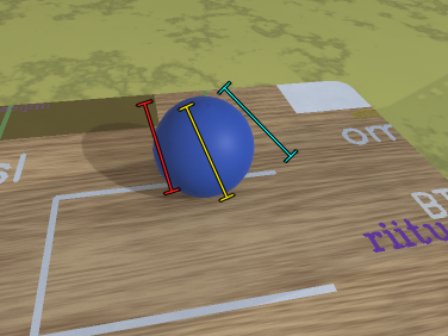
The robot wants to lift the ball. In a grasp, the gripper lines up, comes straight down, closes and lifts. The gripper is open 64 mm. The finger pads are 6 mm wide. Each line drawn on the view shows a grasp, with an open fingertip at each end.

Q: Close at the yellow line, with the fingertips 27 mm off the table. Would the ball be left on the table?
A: No
